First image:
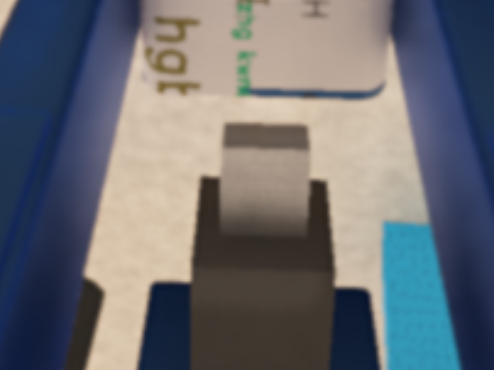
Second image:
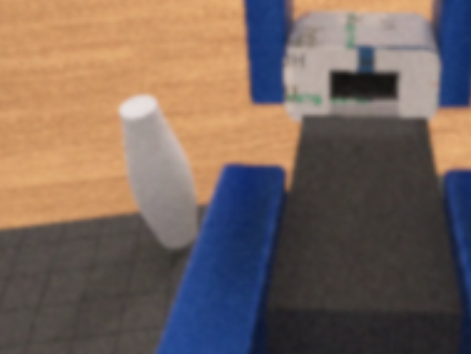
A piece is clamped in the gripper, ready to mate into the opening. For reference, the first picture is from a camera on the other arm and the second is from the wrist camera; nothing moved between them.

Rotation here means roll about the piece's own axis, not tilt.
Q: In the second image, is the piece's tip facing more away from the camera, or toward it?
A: away
